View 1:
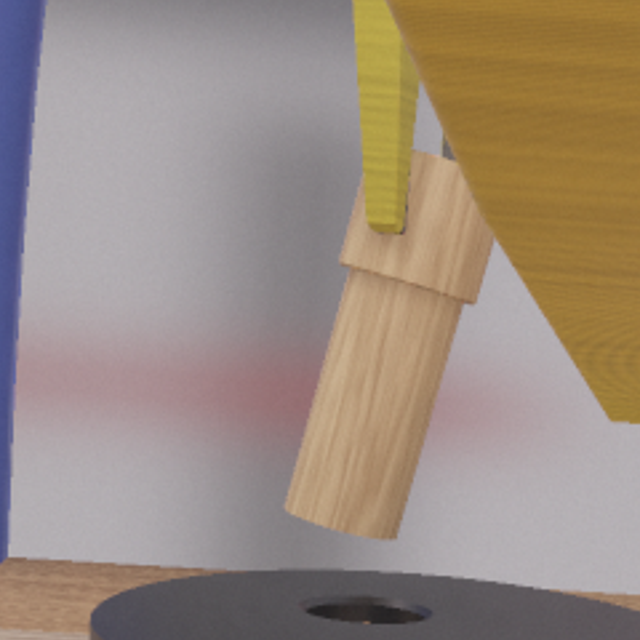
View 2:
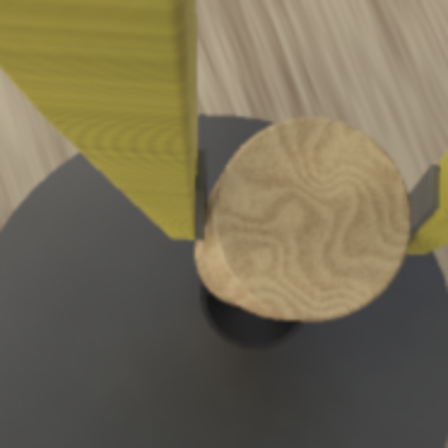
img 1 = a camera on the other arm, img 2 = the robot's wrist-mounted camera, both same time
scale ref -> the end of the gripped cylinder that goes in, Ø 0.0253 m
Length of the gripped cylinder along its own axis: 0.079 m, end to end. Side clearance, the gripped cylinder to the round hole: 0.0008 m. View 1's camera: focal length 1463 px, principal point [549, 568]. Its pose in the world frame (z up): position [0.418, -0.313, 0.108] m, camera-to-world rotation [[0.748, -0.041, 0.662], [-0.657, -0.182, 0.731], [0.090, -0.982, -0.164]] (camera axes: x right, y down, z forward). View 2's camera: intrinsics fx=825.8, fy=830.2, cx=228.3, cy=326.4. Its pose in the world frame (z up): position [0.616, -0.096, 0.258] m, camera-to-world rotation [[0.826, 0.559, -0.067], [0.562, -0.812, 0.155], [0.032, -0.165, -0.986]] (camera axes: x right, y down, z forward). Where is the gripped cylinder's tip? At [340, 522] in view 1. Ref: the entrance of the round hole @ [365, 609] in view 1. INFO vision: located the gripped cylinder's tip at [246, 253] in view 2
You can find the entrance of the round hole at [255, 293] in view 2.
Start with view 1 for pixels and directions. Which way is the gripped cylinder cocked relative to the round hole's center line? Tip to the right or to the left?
left

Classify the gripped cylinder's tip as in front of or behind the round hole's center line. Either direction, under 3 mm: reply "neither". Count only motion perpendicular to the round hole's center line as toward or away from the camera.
neither

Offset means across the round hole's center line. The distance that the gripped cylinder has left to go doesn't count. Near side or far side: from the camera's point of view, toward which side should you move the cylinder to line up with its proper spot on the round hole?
Far side

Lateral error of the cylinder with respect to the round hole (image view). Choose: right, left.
Left

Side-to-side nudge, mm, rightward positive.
6.8 mm

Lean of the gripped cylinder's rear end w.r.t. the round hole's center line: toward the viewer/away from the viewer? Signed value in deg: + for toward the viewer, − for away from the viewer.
0
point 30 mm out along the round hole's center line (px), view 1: [375, 475]
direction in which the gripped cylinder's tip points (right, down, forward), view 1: [-0.29, 0.95, 0.13]
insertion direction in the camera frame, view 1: [-0.09, 0.98, 0.16]
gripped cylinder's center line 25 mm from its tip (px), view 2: [261, 246]
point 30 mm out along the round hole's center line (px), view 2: [264, 267]
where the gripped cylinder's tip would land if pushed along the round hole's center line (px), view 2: [242, 272]
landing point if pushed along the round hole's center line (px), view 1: [335, 608]

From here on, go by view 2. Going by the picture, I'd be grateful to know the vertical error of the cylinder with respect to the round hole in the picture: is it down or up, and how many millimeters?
Up, 5.9 mm

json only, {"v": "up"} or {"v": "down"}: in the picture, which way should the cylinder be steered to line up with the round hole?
{"v": "down"}
